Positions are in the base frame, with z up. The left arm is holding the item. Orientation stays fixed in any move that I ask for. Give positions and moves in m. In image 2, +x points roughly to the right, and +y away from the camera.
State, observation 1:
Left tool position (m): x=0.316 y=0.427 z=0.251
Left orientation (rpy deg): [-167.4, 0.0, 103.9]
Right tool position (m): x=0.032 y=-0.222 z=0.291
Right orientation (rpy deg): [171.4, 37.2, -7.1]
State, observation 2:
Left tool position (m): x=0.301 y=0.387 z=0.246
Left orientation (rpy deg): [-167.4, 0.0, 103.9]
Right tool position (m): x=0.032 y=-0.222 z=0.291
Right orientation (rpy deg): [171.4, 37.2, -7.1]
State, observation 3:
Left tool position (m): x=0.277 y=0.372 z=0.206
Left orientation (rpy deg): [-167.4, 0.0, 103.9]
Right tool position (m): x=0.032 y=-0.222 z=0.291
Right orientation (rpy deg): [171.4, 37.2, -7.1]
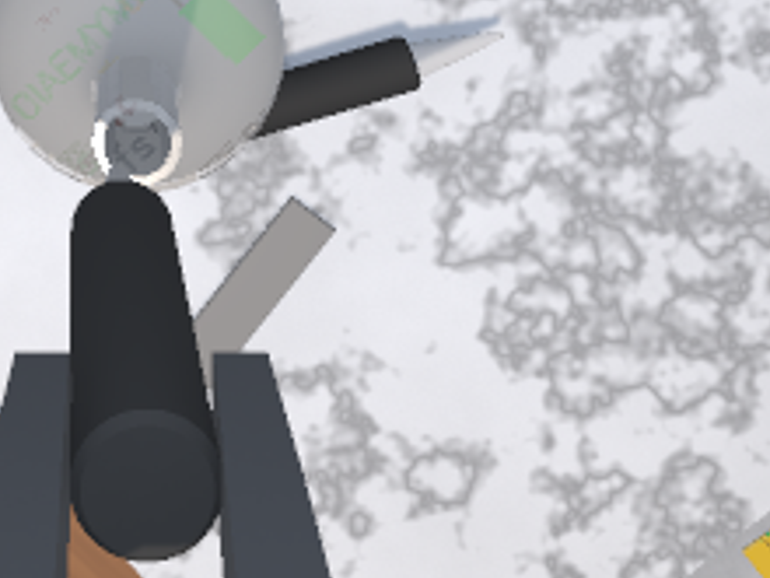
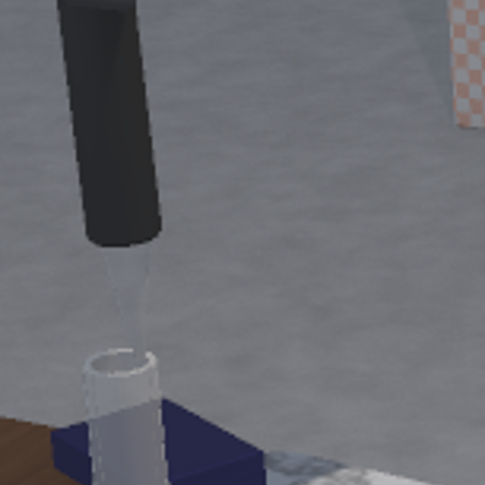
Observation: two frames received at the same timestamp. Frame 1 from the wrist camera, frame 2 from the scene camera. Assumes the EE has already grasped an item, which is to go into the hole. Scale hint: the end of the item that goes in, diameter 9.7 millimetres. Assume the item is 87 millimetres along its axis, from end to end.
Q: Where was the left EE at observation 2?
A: x=0.301 y=0.387 z=0.246
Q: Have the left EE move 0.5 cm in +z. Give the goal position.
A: x=0.277 y=0.372 z=0.211
